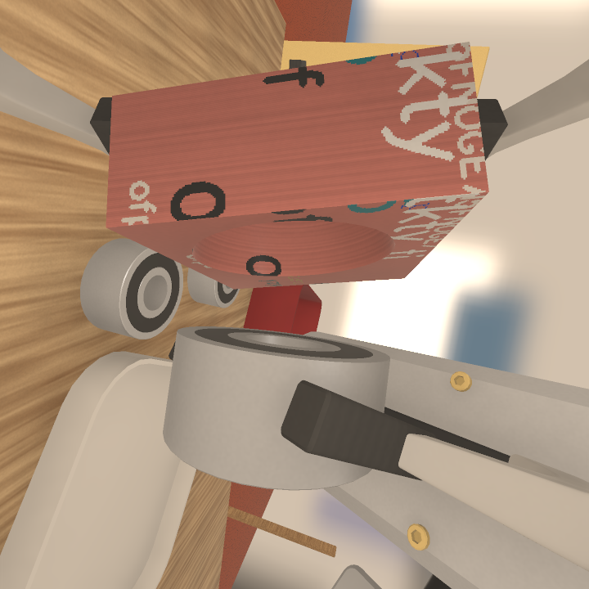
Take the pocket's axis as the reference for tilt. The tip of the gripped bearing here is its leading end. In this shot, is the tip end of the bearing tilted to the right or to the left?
It's tilted to the right.
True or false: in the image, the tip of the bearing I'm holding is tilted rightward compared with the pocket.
True
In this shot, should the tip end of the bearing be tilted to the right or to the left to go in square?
It should be tilted to the left.
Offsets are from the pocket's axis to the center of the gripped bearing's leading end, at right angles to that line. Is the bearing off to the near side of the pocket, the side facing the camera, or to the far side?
near
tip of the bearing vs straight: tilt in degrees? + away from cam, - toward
-7°
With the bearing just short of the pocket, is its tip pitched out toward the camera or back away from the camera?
Out toward the camera
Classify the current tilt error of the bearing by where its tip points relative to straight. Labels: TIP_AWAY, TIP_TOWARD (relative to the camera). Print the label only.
TIP_TOWARD
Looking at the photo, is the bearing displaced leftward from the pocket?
Yes
